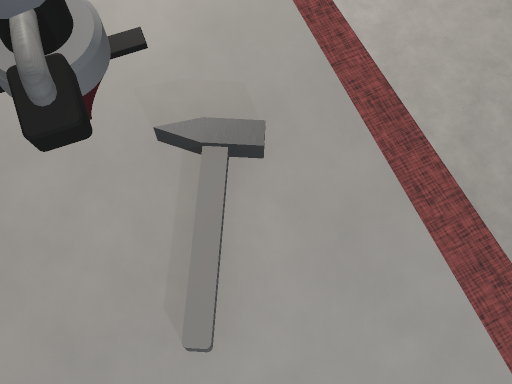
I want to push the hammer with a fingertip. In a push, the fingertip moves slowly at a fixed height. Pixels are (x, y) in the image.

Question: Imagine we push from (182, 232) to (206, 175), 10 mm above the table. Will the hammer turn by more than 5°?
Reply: Yes

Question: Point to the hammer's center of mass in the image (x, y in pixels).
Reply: (219, 147)
